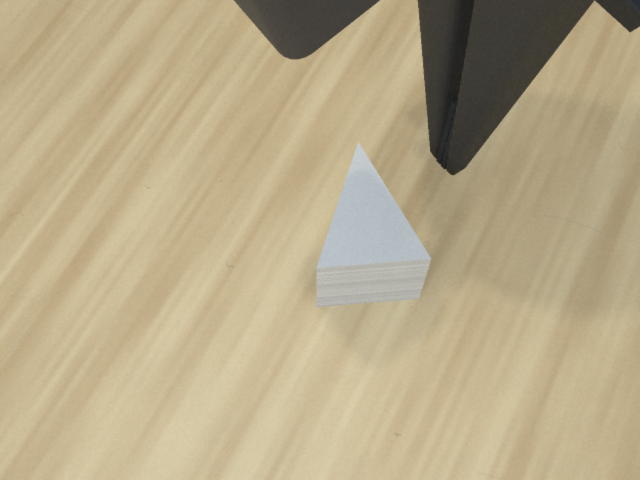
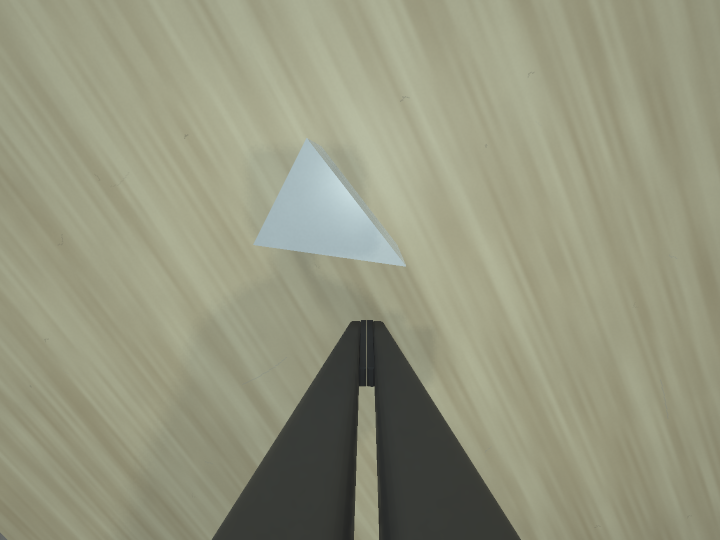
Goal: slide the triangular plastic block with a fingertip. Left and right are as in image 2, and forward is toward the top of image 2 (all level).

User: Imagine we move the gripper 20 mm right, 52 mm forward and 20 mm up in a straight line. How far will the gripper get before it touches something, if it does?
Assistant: About 30 mm
